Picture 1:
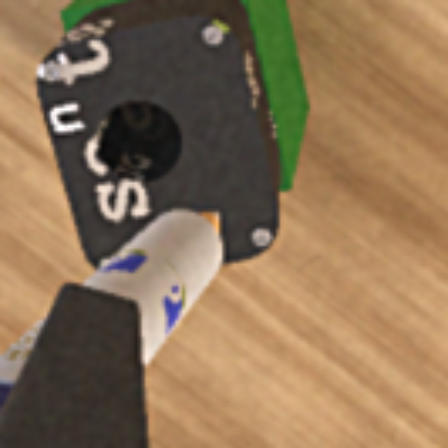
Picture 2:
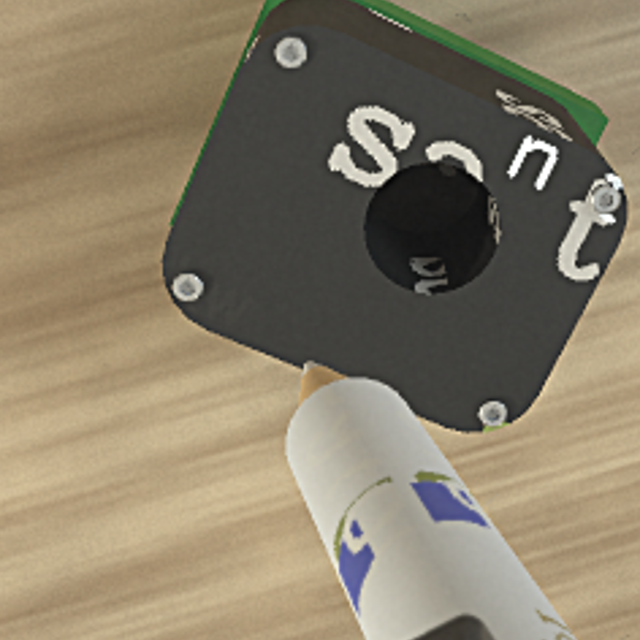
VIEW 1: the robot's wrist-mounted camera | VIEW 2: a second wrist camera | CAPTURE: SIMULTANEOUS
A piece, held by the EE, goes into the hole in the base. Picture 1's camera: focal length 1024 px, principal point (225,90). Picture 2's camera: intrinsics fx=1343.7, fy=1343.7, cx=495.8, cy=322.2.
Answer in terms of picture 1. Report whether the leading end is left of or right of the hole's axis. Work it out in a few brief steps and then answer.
Leading end at (215,215), hole at (139,142)
Gap along the axis ≈ 26.7 mm
Pushed straight in, it lands at (222,172)
Its miss has a component of 88.2 px right
Scale that way ≈ 4.26 px/mm
Offset = 88.2 / 4.26 = 20.7 mm
Final answer: Right
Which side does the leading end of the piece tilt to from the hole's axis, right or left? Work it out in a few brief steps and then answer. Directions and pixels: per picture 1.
Leading end at (215,215)
50 mm back along its center line: (145,289)
If it were straight, that would be at (195,332)
The difference has a component of 60.2 px left
At about 6.13 px/mm, that's 60.2 / 6.13 = 9.8 mm
Its rear end leans asin(9.8 / 50) = 11° that way, so its leading end points right
Final answer: Right
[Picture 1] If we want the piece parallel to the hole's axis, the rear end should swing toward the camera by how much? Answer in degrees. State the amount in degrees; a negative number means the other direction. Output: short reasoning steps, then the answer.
Leading end at (215,215)
50 mm back along its center line: (145,289)
If it were straight, that would be at (195,332)
The difference has a component of 24.4 px toward the camera
At about 5.54 px/mm, that's 24.4 / 5.54 = 4.4 mm
Its rear end leans asin(4.4 / 50) = 5° that way, so its leading end points away from the camera
Final answer: -5
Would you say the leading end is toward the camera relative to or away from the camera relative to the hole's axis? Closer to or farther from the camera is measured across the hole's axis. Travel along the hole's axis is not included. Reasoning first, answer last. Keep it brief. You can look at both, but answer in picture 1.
Picture 1: leading end at (215,215), hole at (139,142)
Picture 2: leading end at (309,366), hole at (432,229)
Let g be the gap along the axis, d the offset away from picture 1's camera, and s the offset to the right in picture 1
s ≈ 20.7 mm
In picture 1 it looks 8.0 mm out along the axis: 0.34 g + 0.93 d - 0.12 s = 8.0
In picture 2 it looks 14.5 mm out along the axis: 0.28 g - 0.87 d + 0.4 s = 14.5
Solving: g = 26.8 mm, d = 1.5 mm
Final answer: Away
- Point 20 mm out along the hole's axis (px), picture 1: (126,171)
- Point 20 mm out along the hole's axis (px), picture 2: (440,270)
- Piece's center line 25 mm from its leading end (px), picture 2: (349,436)
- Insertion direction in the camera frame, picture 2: [-0.10, -0.34, 0.93]
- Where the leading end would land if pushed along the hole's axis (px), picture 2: (314,300)
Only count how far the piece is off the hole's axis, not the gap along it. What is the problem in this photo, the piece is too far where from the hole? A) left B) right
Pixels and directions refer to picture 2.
A
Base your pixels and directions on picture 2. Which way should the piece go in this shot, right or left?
It should go right.
